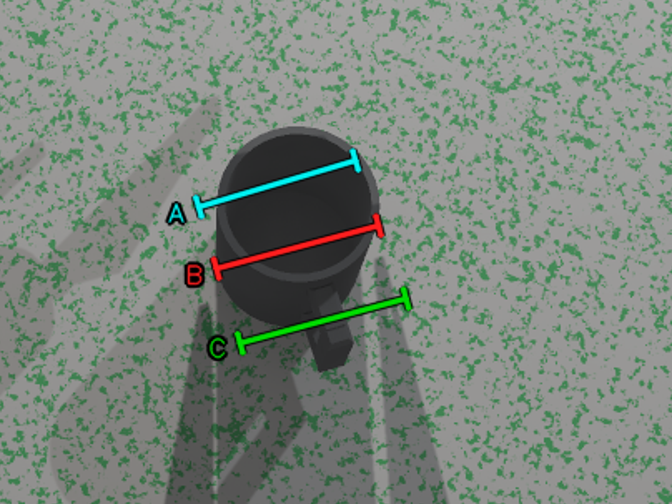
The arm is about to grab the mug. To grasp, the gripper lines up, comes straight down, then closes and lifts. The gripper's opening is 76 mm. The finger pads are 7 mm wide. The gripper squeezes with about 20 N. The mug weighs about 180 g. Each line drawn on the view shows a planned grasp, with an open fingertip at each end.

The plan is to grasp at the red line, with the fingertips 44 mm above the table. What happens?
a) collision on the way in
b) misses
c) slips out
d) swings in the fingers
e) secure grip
e
